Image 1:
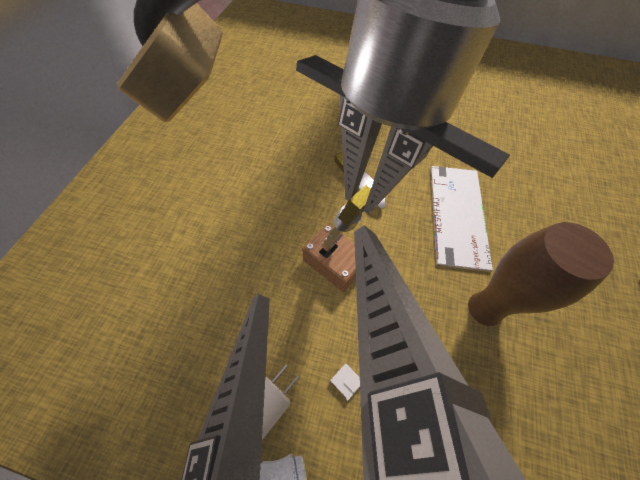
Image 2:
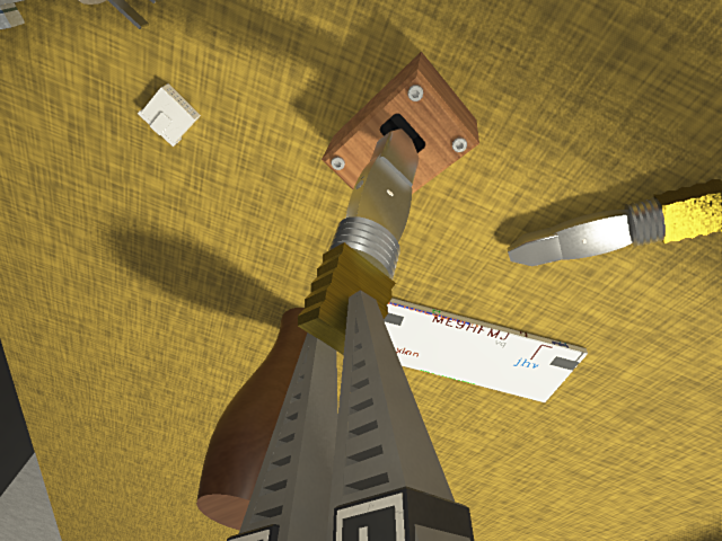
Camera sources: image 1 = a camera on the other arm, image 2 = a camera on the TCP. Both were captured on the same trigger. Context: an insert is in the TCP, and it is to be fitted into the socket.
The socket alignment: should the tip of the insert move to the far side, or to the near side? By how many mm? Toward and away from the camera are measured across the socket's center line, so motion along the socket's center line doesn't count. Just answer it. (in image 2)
far side, 1.8 mm
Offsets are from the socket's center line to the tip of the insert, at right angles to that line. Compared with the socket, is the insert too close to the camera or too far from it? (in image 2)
Too close
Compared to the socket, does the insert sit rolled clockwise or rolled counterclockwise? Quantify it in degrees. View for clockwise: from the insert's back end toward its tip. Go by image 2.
0°
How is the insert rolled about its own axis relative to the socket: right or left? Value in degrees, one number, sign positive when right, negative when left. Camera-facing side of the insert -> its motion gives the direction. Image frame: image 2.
0
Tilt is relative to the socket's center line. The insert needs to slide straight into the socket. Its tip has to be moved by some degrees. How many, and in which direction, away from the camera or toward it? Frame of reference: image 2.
14 degrees, away from the camera.
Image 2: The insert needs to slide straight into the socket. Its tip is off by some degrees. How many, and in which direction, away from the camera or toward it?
14 degrees, toward the camera.
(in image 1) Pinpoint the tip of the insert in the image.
x=326, y=247
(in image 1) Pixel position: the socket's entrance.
x=328, y=249
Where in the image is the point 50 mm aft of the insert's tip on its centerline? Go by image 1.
x=344, y=223
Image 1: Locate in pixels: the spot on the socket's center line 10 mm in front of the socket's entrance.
x=329, y=244
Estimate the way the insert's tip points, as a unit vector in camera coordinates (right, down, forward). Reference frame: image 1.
[-0.25, 0.40, 0.88]
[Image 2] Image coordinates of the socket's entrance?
x=402, y=137
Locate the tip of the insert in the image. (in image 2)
x=403, y=136
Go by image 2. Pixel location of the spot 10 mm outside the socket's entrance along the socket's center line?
x=400, y=147
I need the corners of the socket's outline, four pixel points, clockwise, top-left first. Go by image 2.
x=377, y=129, x=397, y=110, x=428, y=145, x=407, y=161
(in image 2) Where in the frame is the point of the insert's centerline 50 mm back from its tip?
x=372, y=229
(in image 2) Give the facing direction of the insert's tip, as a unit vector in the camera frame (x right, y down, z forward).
[0.25, -0.78, 0.58]
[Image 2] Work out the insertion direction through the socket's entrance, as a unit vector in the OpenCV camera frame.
[0.16, -0.63, 0.76]
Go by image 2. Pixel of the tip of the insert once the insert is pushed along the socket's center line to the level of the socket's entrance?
x=403, y=132
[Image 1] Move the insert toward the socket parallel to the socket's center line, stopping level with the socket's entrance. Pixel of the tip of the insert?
x=326, y=249
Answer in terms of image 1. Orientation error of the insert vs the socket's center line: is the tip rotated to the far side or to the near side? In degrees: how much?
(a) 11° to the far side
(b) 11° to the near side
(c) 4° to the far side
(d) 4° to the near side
c
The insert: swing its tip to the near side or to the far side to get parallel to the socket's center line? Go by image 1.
near side
